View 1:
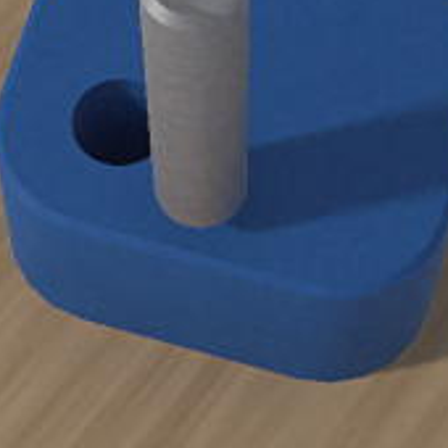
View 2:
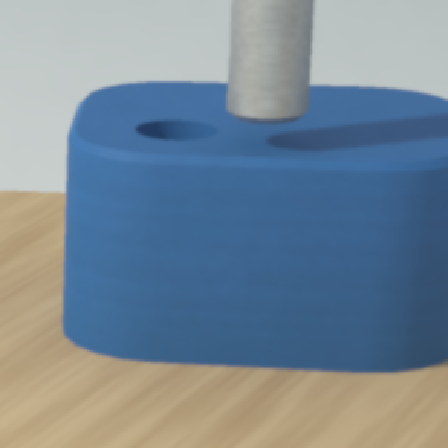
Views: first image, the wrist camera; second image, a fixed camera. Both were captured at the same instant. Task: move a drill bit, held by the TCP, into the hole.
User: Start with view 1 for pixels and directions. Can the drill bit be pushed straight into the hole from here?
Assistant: No. Shift the drill bit 7 mm left and 8 mm away from the camera. Then push it straight in.
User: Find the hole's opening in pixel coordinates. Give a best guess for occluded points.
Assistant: (119,122)
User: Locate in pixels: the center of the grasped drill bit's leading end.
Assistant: (201,188)
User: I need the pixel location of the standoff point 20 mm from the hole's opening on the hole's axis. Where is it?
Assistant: (112,14)
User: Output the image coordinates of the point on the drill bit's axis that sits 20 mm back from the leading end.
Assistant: (197,84)
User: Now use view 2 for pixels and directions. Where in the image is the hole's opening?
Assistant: (176,130)
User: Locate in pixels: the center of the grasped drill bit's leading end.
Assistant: (267,116)
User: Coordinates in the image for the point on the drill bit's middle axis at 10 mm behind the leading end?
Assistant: (272,17)
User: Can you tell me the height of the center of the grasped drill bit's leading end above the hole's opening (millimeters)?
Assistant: 3
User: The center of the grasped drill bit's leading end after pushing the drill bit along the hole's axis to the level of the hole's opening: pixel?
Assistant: (265,146)
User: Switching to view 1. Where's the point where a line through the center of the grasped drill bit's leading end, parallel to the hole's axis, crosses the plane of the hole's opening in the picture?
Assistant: (201,202)
